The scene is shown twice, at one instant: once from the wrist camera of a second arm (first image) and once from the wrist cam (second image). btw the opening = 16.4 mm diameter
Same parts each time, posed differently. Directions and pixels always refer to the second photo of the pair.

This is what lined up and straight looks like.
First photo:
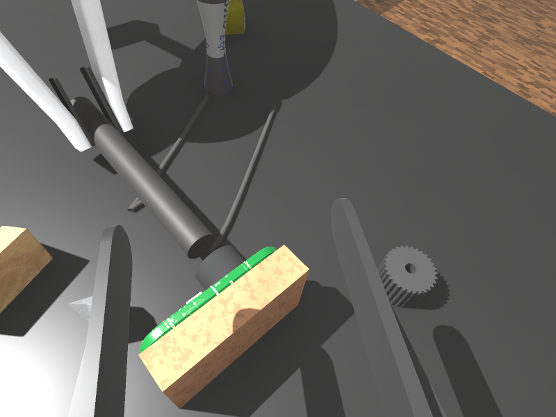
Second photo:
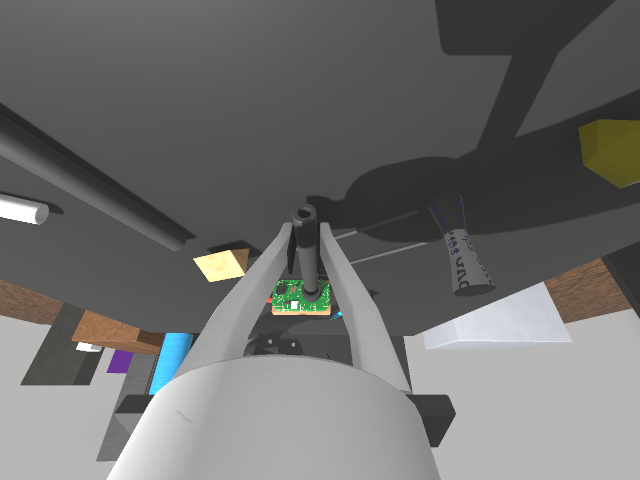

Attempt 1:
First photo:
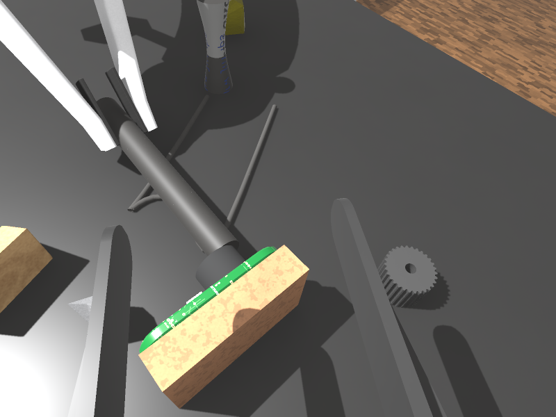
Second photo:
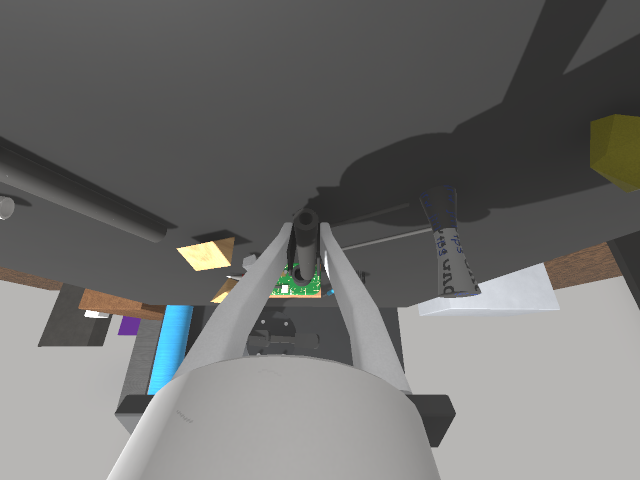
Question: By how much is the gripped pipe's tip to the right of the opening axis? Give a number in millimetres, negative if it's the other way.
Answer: 7
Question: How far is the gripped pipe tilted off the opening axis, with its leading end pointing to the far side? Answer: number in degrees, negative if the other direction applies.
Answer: 0.6
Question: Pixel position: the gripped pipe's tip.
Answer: (307, 273)
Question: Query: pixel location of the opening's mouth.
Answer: (301, 273)
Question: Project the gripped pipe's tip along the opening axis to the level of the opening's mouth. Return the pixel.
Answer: (307, 273)
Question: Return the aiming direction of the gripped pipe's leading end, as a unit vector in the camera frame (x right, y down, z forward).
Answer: [-0.04, 0.38, 0.92]
